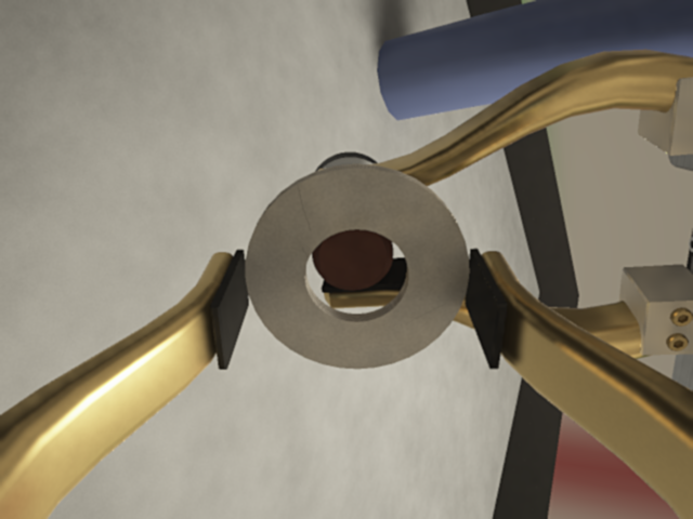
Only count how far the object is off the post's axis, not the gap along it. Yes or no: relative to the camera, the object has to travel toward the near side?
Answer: Yes
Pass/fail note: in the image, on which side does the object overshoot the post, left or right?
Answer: Right
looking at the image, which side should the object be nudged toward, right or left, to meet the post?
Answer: left
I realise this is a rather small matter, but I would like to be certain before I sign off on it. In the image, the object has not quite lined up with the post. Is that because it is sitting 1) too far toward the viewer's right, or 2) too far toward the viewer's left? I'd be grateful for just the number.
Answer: 1
